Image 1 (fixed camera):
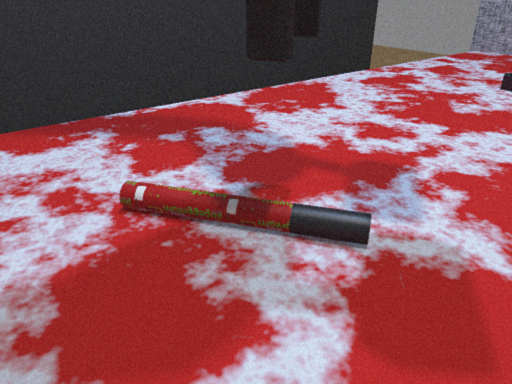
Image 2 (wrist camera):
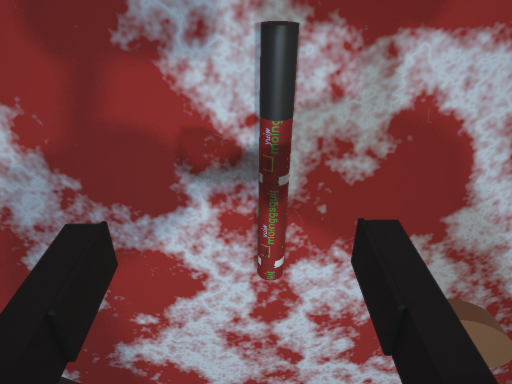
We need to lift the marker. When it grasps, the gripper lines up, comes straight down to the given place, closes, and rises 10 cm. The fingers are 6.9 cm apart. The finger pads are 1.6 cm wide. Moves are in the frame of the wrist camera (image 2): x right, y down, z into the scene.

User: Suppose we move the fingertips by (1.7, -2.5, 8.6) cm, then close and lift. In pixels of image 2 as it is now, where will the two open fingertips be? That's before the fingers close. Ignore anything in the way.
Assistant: (210, 173) and (341, 171)

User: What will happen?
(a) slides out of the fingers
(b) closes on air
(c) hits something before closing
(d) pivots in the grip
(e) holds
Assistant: e
